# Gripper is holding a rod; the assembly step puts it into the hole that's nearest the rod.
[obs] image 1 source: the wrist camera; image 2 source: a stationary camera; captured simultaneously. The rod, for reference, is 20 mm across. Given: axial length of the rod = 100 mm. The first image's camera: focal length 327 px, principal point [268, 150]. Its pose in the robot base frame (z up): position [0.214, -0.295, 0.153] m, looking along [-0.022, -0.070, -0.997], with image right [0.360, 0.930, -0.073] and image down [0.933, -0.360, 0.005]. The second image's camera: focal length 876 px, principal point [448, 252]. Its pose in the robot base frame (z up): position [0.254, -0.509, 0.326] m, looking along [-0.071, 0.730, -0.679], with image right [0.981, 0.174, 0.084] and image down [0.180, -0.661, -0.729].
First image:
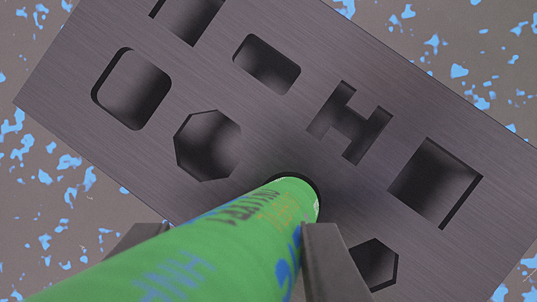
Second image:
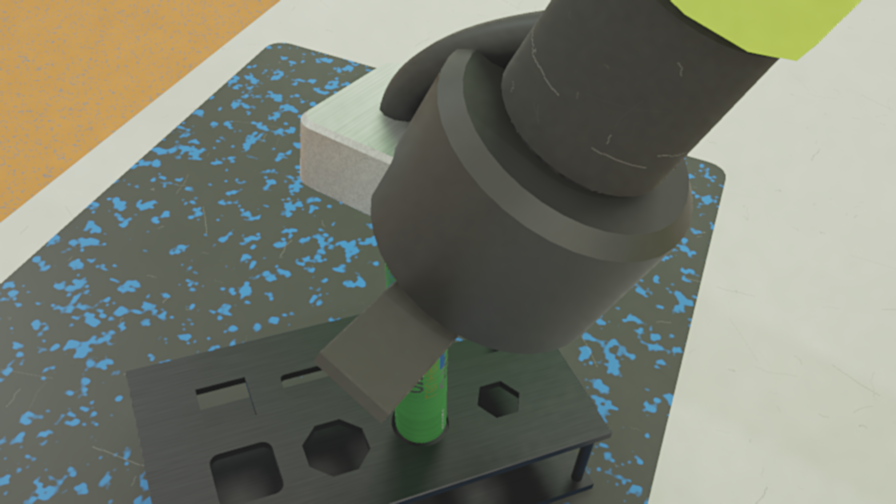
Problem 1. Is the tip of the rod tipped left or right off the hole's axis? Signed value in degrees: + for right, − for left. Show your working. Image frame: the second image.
Tip at [420, 419]
20 mm back along its center line: [420, 393]
If it were straight, that would be at [424, 388]
The difference has a component of 3.5 px left
At about 2.65 px/mm, that's 3.5 / 2.65 = 1.3 mm
Its back end leans asin(1.3 / 20) = 4° that way, so its tip points right
=> 4
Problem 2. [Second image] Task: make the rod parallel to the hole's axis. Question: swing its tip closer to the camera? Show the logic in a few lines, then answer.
If it were straight, the rod would be seen about 36° from end-on
It's seen about 29° from end-on
Its back end leans 36 - 29 = 7° closer to the camera, so its tip points farther from the camera
=> yes
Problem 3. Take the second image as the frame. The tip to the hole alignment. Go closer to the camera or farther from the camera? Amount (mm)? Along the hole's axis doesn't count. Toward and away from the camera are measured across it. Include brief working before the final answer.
Tip at [420, 419], hole at [420, 422]
Gap along the axis ≈ 1.5 mm
Pushed straight in, it lands at [420, 422]
Its miss has a component of 0.1 px farther from the camera
Scale that way ≈ 2.08 px/mm
Offset = 0.1 / 2.08 = 0.0 mm
=> 0.0 mm
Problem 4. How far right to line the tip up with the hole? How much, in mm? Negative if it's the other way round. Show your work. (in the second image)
Tip at [420, 419], hole at [420, 422]
Gap along the axis ≈ 1.5 mm
Pushed straight in, it lands at [420, 422]
Its miss has a component of 0.4 px right
Scale that way ≈ 2.53 px/mm
Offset = 0.4 / 2.53 = 0.2 mm
=> -0.2
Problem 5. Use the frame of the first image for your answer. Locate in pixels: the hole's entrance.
[288, 204]
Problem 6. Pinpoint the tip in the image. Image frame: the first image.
[289, 206]
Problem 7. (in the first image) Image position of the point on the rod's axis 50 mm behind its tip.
[249, 250]
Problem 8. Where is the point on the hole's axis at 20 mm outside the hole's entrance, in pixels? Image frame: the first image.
[288, 217]
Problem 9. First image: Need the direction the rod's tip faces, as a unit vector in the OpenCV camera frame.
[0.21, 0.00, 0.98]
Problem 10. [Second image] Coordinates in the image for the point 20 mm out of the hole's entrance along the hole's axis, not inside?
[423, 390]
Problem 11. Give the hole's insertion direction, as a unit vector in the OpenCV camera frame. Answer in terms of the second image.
[-0.08, 0.73, 0.68]
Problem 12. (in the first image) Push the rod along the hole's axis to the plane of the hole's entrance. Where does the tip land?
[289, 205]
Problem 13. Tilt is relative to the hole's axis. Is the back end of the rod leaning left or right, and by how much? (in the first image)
Left, 8°
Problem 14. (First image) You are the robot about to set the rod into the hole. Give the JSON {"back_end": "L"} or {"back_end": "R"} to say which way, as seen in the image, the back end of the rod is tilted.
{"back_end": "L"}
